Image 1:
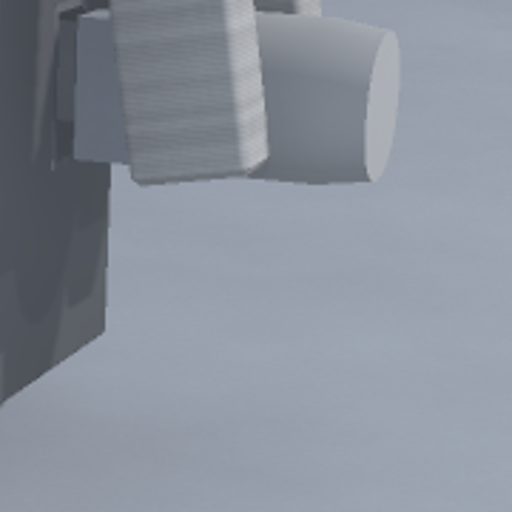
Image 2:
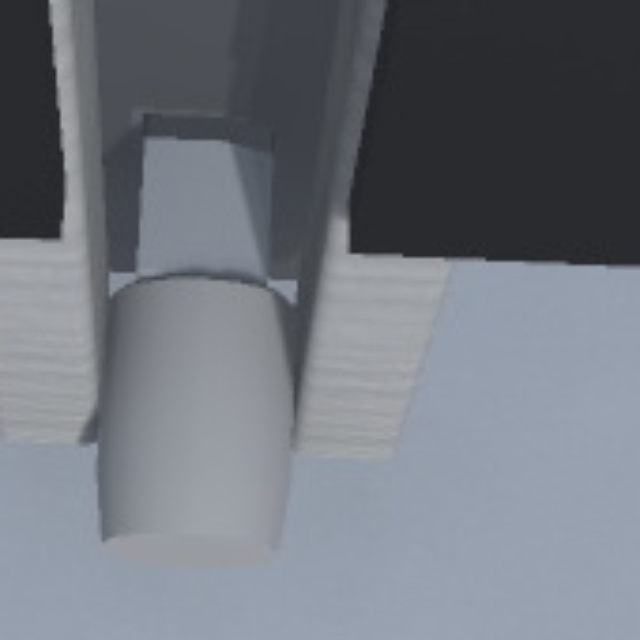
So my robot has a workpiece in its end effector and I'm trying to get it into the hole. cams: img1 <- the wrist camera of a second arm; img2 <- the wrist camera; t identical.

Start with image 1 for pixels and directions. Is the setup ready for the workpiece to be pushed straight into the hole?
Yes. It's lined up and straight, so push it straight in.
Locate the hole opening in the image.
[74, 80]
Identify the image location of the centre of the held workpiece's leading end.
[90, 81]
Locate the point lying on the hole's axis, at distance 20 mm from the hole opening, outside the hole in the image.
[250, 96]
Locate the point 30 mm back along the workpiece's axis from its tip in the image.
[358, 104]
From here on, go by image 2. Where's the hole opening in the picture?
[208, 154]
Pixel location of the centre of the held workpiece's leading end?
[207, 174]
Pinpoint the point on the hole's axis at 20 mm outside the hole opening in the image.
[197, 377]
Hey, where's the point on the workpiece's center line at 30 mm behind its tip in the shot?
[191, 519]
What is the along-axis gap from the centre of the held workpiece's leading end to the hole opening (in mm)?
2 mm
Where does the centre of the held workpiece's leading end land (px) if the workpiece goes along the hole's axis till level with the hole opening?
[208, 154]
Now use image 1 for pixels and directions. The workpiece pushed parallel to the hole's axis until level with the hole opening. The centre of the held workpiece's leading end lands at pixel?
[75, 80]
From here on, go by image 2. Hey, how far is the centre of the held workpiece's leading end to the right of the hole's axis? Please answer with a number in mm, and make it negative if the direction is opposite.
0
